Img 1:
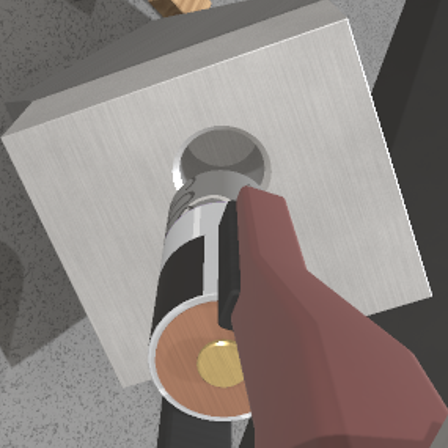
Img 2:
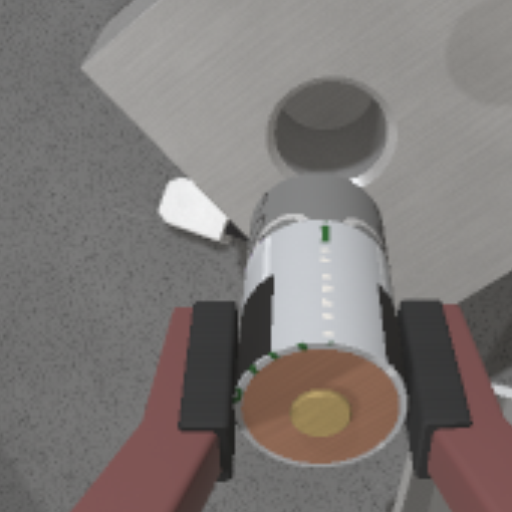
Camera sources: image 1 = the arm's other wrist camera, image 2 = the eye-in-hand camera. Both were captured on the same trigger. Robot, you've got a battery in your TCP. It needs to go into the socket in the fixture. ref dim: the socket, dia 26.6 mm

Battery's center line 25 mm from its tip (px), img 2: (318, 308)
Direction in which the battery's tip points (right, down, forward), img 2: [0.03, -0.60, 0.80]
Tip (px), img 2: (316, 230)
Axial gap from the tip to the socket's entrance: 0.0376 m
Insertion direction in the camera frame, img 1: [0.00, -0.28, 0.96]
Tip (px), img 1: (220, 217)
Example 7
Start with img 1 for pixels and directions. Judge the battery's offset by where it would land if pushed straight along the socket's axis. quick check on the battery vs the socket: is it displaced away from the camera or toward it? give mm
toward the camera, 5.3 mm
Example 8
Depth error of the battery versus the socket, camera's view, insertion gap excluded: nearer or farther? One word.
nearer
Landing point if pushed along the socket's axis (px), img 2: (310, 146)
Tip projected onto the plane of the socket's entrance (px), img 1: (220, 156)
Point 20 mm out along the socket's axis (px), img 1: (222, 203)
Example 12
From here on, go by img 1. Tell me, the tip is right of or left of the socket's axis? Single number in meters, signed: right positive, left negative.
-0.0005
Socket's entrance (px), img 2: (331, 137)
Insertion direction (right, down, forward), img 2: [0.01, -0.60, 0.80]
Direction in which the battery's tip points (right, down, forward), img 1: [0.00, -0.26, 0.97]
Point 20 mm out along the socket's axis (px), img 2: (336, 177)
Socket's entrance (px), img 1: (222, 172)
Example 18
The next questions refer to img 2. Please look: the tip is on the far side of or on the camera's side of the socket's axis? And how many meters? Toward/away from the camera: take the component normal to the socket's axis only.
0.0018 m to the far side
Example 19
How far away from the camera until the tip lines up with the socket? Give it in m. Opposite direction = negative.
-0.0018
